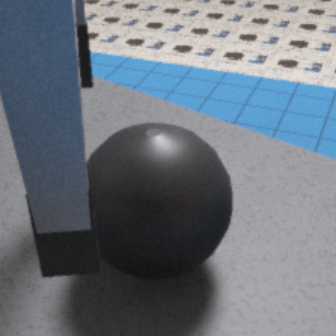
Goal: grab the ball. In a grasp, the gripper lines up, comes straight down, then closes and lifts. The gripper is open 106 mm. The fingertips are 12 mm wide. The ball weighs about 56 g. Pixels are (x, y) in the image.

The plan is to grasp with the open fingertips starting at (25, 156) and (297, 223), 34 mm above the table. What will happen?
It's held firmly, and lifts cleanly.
